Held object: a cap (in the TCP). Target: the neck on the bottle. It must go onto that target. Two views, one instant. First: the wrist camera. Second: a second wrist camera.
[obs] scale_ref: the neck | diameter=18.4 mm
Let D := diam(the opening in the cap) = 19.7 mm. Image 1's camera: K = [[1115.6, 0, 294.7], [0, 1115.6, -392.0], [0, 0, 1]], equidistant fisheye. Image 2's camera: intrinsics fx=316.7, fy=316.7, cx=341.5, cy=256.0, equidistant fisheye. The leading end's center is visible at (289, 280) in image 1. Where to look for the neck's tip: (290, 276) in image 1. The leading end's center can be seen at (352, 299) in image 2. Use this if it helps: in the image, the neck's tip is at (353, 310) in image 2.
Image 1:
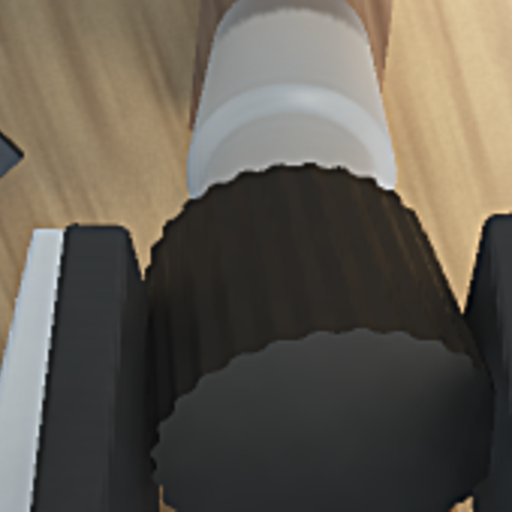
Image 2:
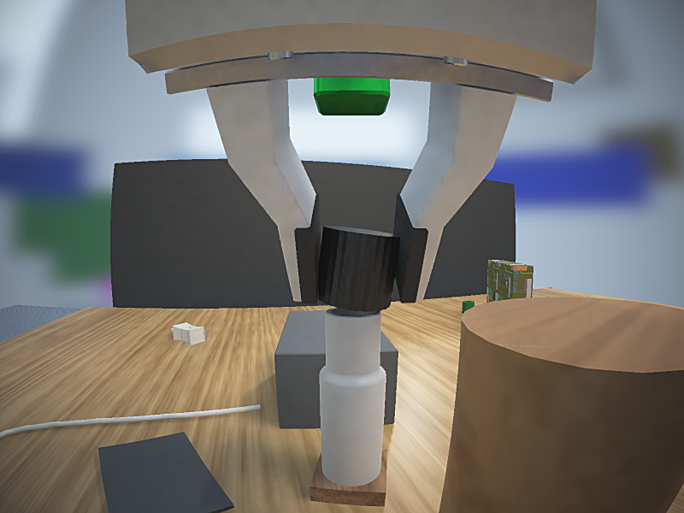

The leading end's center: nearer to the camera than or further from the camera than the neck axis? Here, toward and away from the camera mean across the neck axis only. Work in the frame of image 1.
Nearer
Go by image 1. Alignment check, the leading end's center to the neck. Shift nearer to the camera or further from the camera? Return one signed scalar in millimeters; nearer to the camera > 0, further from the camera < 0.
-1.7
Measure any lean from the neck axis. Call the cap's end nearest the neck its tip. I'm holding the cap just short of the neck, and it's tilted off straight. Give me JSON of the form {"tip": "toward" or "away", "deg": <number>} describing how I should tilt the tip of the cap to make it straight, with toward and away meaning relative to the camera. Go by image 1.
{"tip": "away", "deg": 6}
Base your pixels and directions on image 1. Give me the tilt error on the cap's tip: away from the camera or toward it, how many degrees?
Toward the camera, 6°
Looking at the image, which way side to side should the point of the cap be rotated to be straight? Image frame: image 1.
Right
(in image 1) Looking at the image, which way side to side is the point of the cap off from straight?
Left
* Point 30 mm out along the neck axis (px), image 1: (290, 481)
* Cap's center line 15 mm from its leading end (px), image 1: (315, 388)
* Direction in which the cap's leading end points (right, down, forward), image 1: [-0.13, -0.04, 0.99]
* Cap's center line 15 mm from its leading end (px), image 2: (359, 255)
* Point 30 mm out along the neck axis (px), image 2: (353, 219)
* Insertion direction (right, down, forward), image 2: [0.00, 1.00, 0.03]
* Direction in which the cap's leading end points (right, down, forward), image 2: [-0.13, 0.98, 0.14]
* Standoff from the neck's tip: 3.6 mm
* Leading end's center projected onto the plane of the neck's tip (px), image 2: (352, 309)
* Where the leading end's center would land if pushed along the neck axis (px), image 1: (289, 261)
